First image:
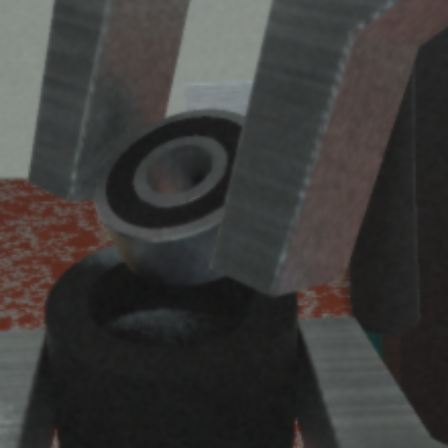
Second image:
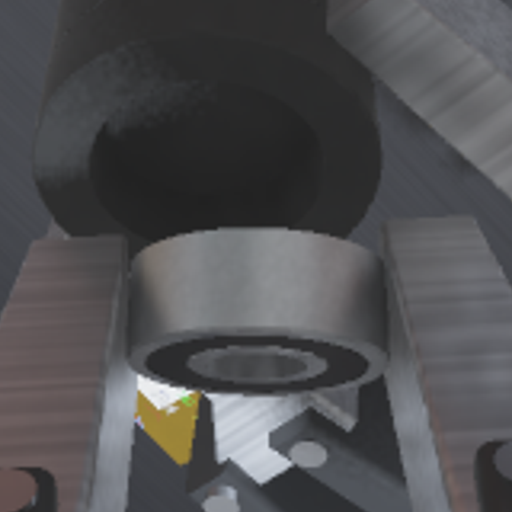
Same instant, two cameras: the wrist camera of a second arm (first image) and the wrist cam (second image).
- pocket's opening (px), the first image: (170, 295)
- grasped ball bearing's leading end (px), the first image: (200, 214)
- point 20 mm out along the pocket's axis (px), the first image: (165, 168)
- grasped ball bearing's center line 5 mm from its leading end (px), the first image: (188, 188)
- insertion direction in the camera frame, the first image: [0.04, 0.93, 0.37]
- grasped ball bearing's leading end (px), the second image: (258, 271)
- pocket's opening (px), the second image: (207, 170)
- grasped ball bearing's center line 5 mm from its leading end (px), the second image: (257, 325)
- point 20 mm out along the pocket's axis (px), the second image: (201, 327)
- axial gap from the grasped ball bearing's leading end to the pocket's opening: 14 mm
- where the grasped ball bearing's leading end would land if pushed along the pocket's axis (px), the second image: (257, 163)
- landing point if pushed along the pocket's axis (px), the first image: (202, 306)
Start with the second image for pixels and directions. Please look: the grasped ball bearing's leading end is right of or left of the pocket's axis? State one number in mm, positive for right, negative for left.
5
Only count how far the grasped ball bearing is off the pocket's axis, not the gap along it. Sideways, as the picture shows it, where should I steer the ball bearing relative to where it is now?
Further left
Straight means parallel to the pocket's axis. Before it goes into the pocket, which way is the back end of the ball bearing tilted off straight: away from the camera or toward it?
The back end is tilted 24° away from the camera.
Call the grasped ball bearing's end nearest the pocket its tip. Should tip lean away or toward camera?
away
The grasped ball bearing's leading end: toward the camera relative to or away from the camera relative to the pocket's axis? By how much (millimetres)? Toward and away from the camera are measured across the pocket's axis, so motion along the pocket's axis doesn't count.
1 mm toward
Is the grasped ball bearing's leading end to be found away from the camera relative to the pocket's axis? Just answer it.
no
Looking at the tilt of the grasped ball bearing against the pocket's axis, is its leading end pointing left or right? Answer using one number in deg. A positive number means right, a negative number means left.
1
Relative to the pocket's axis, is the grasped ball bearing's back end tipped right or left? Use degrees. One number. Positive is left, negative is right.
1
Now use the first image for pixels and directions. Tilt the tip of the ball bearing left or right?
Left
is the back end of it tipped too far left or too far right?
left
